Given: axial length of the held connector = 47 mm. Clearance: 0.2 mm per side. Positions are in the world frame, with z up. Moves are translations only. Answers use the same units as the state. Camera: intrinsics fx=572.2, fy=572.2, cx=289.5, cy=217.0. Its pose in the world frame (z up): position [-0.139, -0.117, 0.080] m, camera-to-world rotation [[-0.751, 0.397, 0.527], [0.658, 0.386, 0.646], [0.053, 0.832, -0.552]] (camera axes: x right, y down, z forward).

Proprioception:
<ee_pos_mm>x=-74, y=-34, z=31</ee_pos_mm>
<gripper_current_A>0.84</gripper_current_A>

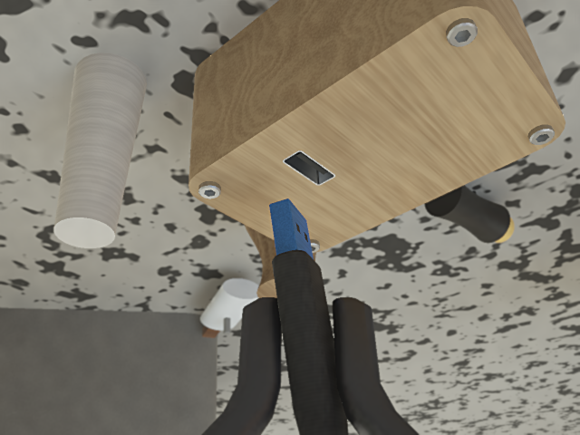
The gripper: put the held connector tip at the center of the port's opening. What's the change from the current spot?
x=-5, y=2, z=-10
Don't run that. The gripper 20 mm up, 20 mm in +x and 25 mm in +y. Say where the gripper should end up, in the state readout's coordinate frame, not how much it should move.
x=-54, y=-9, z=51
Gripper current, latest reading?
0.84 A
